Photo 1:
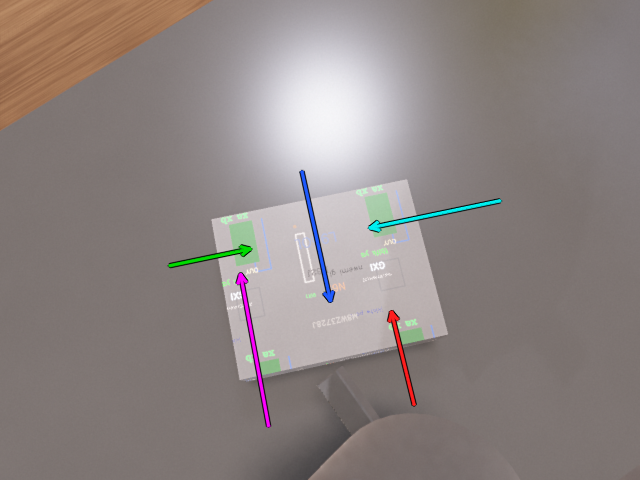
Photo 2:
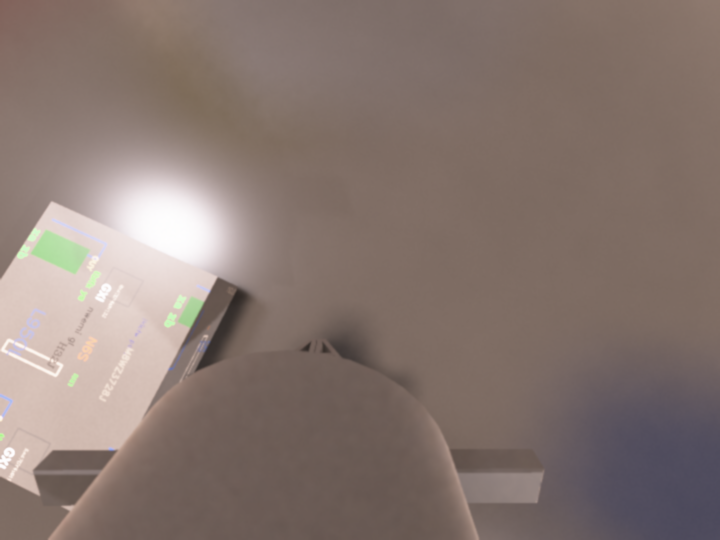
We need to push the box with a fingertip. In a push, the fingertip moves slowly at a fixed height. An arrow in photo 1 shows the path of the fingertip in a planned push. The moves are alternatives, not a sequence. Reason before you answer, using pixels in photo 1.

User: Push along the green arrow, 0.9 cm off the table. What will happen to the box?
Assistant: Center of mass: (326, 281)
Path: (169, 265) to (249, 249)
Looking along the push, its line passes 2.1 cm left of the center of mass.
Pushing on the left turns it clockwise.
Answer: It slides, and turns clockwise by about 10° (seen from above).

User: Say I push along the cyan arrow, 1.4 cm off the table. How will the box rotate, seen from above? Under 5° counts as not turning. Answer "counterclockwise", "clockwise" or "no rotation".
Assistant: Center of mass: (326, 281)
Path: (499, 200) to (370, 227)
Looking along the push, its line passes 1.8 cm right of the center of mass.
Pushing on the right turns it counterclockwise.
Answer: counterclockwise

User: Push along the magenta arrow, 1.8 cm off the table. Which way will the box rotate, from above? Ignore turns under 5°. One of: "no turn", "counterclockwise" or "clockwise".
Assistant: Center of mass: (326, 281)
Path: (268, 425) to (240, 274)
Looking along the push, its line passes 3.4 cm left of the center of mass.
Pushing on the left turns it clockwise.
Answer: clockwise
